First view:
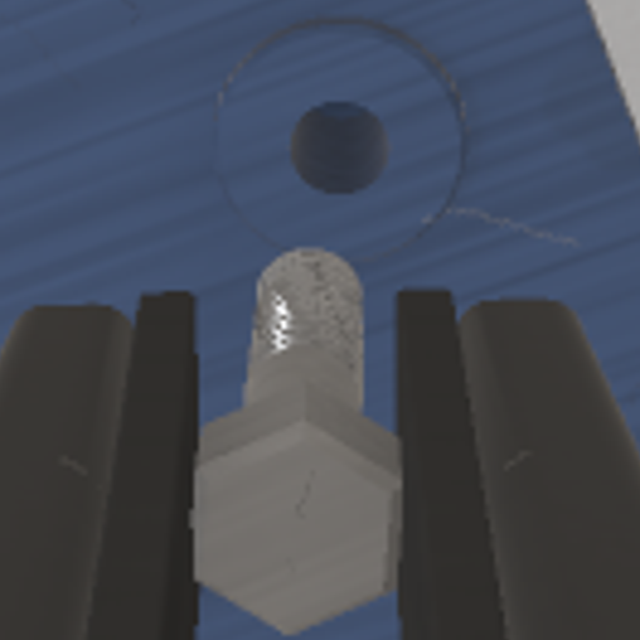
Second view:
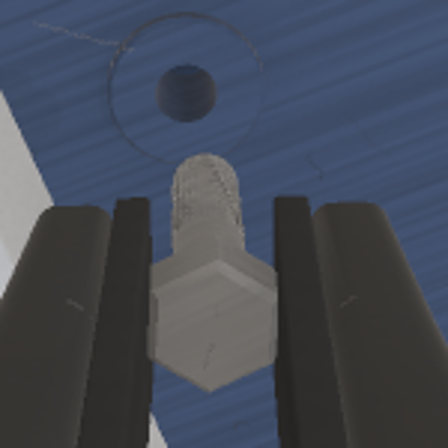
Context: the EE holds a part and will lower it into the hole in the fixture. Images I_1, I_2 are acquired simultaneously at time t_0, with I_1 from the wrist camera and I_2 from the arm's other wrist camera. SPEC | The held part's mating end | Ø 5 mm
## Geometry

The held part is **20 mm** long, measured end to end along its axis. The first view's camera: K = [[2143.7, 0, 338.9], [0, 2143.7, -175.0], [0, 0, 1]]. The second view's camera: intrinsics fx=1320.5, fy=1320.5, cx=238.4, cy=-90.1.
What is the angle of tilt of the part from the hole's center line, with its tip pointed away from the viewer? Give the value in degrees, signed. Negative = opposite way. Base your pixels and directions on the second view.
0
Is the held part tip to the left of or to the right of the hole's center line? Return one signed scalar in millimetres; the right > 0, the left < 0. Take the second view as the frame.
1.2
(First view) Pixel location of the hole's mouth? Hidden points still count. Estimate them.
(339, 148)
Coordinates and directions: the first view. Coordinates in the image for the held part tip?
(309, 295)
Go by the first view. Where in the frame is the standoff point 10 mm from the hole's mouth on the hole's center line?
(337, 223)
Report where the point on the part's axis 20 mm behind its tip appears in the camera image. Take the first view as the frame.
(296, 533)
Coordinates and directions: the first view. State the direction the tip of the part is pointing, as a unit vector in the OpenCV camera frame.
[0.01, -0.23, 0.97]
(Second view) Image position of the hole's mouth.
(186, 93)
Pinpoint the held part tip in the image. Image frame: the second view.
(204, 182)
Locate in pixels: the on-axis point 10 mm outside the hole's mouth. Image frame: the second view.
(187, 140)
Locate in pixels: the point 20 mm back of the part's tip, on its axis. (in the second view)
(213, 329)
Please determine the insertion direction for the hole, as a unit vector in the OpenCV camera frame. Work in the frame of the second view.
[-0.05, -0.24, 0.97]
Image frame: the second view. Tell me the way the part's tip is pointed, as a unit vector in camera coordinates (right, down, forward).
[-0.05, -0.24, 0.97]
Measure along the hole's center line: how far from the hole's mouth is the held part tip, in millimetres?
18.0 mm
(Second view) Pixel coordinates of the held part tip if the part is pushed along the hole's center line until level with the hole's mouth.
(199, 92)
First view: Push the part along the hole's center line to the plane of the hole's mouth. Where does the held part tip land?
(318, 149)
